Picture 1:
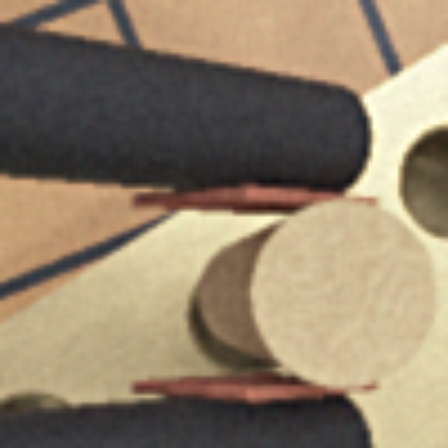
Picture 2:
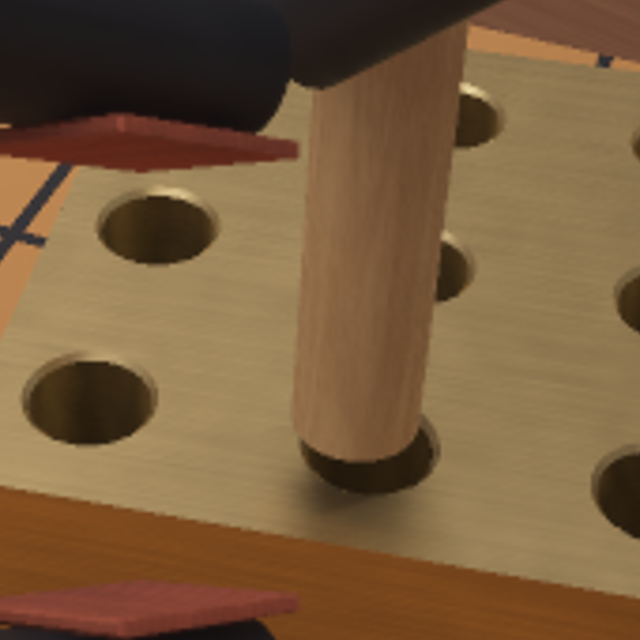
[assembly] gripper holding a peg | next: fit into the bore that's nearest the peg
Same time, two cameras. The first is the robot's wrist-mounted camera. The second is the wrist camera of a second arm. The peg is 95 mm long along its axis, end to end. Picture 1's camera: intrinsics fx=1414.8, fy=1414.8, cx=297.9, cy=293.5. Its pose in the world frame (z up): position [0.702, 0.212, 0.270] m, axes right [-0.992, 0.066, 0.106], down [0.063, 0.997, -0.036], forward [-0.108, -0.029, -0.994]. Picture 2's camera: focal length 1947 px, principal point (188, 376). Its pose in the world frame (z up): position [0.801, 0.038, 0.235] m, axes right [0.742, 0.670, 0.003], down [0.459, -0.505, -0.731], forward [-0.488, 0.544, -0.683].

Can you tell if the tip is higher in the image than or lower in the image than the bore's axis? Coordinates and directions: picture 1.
higher

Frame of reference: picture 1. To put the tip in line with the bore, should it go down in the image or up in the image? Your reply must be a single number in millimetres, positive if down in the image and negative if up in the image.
3

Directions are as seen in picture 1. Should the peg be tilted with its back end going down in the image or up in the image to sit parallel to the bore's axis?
up

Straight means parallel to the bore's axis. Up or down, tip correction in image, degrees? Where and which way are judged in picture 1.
Down 2°
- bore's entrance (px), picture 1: (248, 315)
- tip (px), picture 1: (254, 294)
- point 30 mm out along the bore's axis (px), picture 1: (262, 310)
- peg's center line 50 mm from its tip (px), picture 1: (290, 294)
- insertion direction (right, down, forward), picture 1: [-0.11, 0.04, 0.99]
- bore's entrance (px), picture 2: (369, 443)
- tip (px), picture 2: (355, 417)
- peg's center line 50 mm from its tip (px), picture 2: (382, 127)
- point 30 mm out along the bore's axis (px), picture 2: (384, 289)
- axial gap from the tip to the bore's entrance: 7 mm
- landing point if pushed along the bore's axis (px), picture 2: (352, 453)
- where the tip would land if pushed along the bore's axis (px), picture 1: (251, 295)
